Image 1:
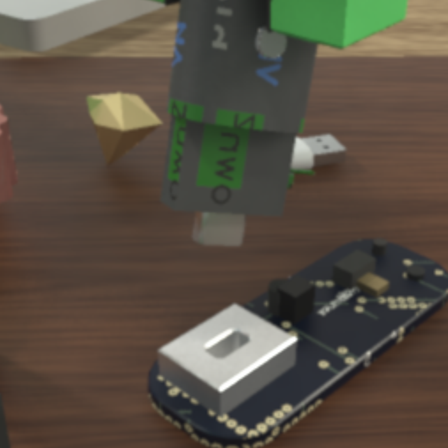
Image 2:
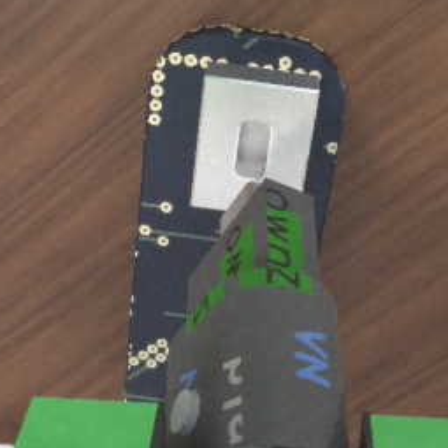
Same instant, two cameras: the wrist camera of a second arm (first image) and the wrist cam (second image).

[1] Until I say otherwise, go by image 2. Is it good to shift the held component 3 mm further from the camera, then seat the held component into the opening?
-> No. Swing the held component's rear end 5 degrees to the left and 19 degrees nearer to the camera, pivoting on its tip. Turn it 22 degrees anticlockwise, as seen from its rear end. Then make that move, and slide it straight in.
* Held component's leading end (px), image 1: (217, 242)
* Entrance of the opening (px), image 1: (228, 343)
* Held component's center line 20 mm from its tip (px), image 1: (233, 134)
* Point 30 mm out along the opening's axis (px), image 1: (228, 216)
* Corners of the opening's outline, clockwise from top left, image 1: (202, 348), (235, 327), (252, 337), (220, 359)
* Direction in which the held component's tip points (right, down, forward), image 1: [-0.17, 0.93, 0.32]
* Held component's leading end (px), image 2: (247, 204)
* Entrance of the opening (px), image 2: (252, 151)
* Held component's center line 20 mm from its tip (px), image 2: (249, 319)
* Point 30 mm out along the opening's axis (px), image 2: (244, 239)
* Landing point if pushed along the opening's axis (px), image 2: (254, 133)
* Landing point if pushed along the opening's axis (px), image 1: (218, 350)

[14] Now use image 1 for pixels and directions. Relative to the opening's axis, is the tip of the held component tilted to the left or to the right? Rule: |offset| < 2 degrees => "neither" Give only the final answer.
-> Left

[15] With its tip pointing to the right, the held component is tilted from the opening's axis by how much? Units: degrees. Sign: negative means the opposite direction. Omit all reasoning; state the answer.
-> -9
